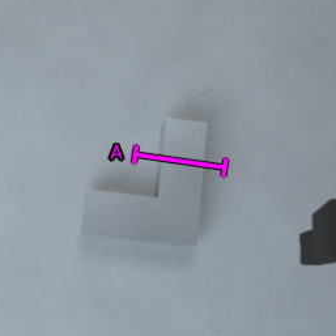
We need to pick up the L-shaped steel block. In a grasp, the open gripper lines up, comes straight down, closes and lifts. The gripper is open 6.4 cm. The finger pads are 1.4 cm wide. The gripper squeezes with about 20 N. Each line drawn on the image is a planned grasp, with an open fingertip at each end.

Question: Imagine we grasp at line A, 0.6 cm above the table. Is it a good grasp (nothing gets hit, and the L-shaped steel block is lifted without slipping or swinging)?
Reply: Yes
